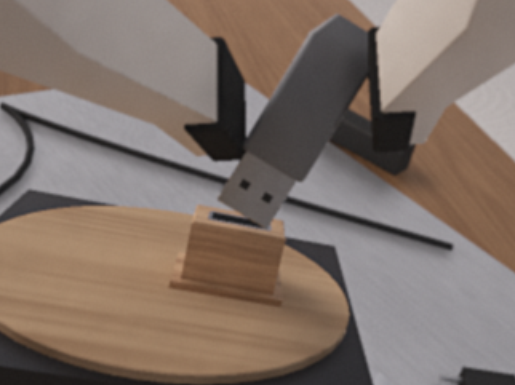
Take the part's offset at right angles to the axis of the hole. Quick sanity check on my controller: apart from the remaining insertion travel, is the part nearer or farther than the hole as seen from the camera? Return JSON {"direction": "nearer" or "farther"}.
{"direction": "nearer"}

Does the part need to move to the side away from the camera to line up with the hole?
Yes

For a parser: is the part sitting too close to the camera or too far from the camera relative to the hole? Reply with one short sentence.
It is too close to the camera.

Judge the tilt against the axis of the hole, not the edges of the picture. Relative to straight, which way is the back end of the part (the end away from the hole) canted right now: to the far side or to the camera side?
Far side

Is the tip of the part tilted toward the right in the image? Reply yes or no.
no

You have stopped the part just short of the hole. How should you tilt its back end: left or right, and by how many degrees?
Left, 19°
